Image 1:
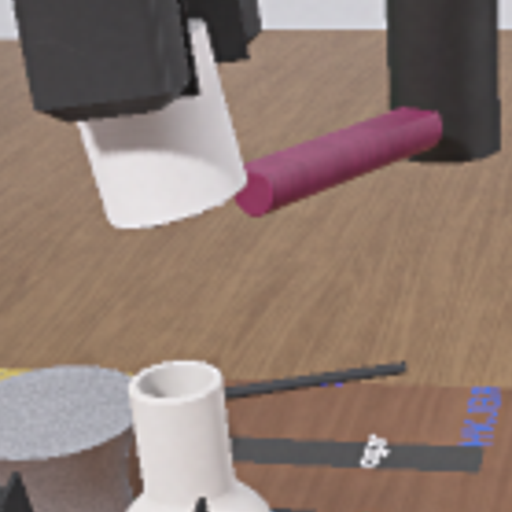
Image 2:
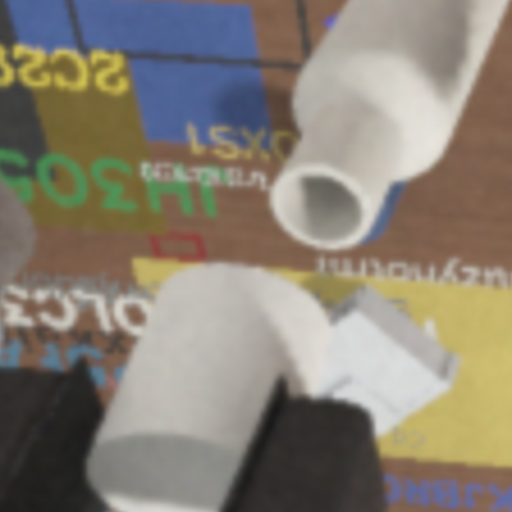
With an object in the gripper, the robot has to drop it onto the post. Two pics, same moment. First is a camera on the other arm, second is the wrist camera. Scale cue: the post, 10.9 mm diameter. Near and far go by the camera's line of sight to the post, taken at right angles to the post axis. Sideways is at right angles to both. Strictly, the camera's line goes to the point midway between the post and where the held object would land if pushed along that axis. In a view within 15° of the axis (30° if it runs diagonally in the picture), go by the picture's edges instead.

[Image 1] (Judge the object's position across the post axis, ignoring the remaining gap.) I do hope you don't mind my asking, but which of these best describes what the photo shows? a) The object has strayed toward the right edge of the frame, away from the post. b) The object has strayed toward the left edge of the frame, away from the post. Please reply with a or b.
a
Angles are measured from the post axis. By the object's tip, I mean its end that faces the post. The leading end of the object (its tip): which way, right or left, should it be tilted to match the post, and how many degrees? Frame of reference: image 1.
Left, 11°
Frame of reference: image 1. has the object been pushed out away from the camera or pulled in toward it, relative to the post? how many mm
pulled in toward the camera, 1 mm
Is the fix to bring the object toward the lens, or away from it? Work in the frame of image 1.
Away from the lens, 1 mm.
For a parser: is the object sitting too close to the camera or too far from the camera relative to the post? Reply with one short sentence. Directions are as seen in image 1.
It is too close to the camera.
